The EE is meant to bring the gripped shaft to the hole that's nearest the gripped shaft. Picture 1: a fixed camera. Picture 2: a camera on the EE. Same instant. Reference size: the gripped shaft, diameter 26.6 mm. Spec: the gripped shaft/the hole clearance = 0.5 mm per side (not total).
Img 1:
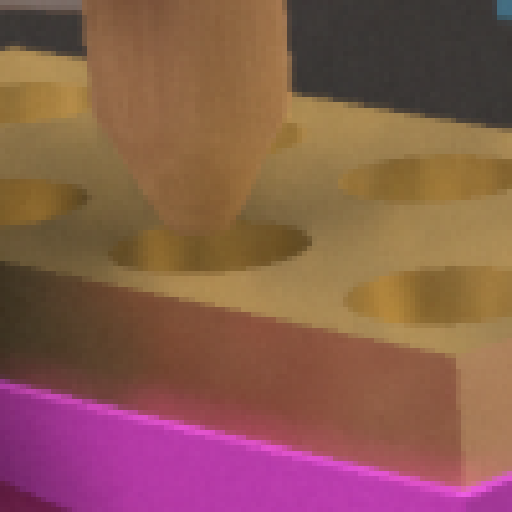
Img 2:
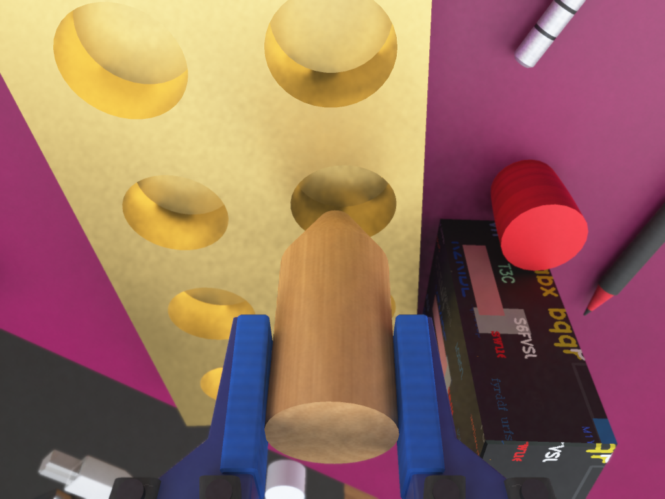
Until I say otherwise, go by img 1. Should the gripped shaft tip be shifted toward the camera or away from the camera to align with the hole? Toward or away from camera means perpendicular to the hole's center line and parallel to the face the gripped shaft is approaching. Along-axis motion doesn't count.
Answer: Toward

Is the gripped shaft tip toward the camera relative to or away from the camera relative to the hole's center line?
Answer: Away
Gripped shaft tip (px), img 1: (200, 226)
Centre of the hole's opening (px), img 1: (210, 247)
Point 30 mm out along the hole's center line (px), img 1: (189, 18)
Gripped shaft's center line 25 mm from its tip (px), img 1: (186, 37)
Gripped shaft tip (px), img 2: (335, 222)
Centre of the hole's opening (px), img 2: (343, 206)
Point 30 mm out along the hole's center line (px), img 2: (344, 297)
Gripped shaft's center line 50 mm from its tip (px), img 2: (332, 391)
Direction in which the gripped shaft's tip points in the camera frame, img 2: [0.02, -0.73, 0.68]
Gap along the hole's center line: 1.6 mm
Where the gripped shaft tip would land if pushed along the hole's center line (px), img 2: (335, 218)
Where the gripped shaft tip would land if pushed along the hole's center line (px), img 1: (201, 239)

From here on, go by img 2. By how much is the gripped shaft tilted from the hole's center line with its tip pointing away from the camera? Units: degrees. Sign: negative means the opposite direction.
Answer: 0
